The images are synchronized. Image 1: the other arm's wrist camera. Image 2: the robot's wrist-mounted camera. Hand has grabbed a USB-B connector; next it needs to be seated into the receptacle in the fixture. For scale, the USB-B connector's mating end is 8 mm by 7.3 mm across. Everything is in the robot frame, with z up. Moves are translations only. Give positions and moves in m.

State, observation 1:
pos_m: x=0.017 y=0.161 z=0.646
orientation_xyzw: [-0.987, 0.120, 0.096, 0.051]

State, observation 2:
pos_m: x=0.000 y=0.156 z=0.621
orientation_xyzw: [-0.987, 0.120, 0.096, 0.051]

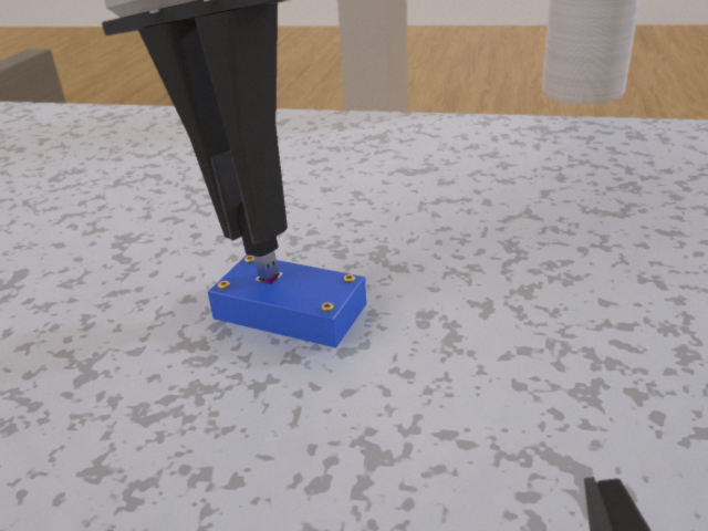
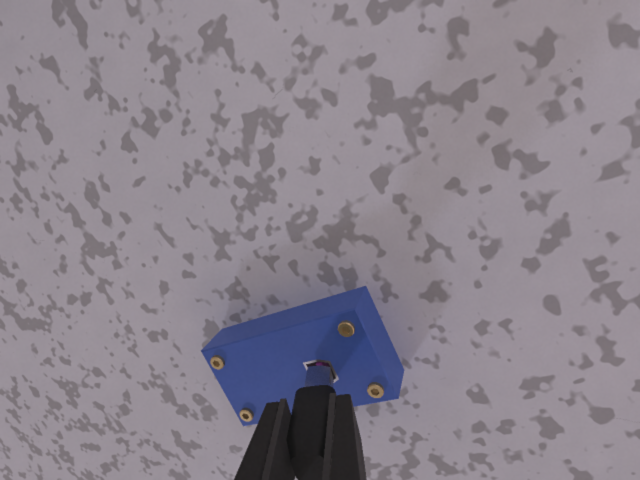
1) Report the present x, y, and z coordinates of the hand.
x=0.000 y=0.156 z=0.621

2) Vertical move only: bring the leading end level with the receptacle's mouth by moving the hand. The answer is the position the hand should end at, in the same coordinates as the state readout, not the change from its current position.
x=0.000 y=0.156 z=0.620

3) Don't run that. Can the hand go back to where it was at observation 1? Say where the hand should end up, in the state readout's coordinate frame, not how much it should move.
x=0.017 y=0.161 z=0.646
